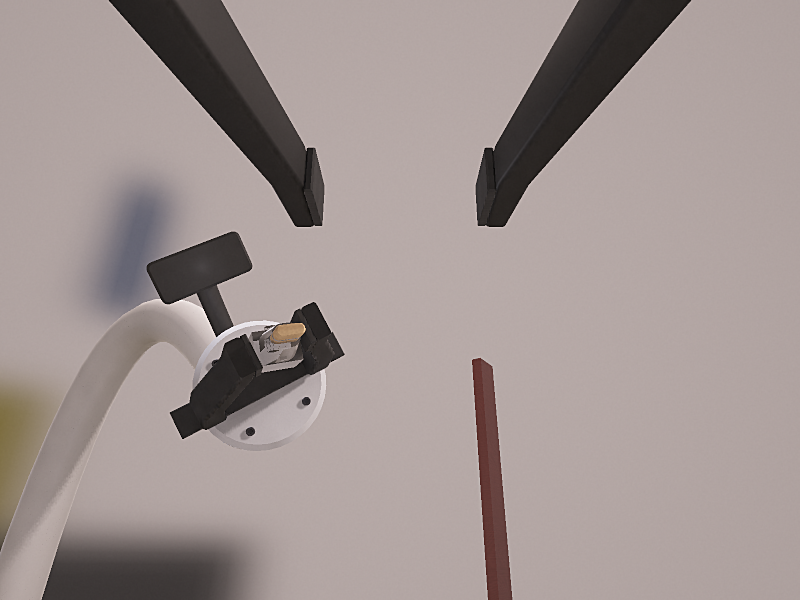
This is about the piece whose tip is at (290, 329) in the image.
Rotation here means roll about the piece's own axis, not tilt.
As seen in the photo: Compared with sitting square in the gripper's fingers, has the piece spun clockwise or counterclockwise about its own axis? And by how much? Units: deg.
clockwise, 17°
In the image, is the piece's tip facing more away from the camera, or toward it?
toward
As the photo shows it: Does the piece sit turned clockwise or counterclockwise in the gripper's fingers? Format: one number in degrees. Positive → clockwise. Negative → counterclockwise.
17
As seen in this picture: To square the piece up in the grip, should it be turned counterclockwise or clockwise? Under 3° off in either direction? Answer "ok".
counterclockwise
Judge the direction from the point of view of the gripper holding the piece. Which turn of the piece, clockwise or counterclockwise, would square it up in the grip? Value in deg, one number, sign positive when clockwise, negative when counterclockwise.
17
